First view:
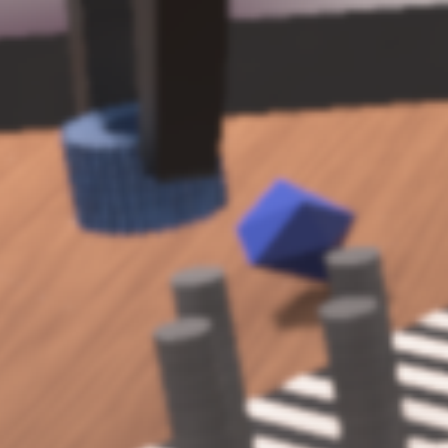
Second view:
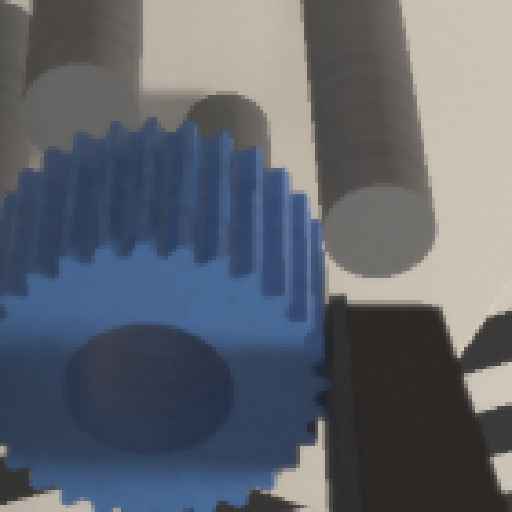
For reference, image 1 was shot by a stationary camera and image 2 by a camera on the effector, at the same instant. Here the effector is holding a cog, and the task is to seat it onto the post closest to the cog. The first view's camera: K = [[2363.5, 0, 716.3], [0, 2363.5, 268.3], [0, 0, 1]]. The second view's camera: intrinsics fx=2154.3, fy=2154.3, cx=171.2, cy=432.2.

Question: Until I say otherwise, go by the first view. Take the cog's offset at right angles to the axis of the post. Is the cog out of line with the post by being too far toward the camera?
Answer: No
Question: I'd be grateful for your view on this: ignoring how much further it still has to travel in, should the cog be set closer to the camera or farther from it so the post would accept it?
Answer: closer
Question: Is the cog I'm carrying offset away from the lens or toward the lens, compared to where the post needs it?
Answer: It's offset away from the lens.
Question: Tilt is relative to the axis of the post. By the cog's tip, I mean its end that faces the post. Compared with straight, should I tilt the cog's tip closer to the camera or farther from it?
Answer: Closer to the camera.
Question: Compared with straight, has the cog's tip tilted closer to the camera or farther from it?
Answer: Farther from the camera.
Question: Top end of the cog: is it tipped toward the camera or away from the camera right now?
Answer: toward
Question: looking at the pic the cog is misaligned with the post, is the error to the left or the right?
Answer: to the left
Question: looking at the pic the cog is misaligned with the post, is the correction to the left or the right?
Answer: to the right
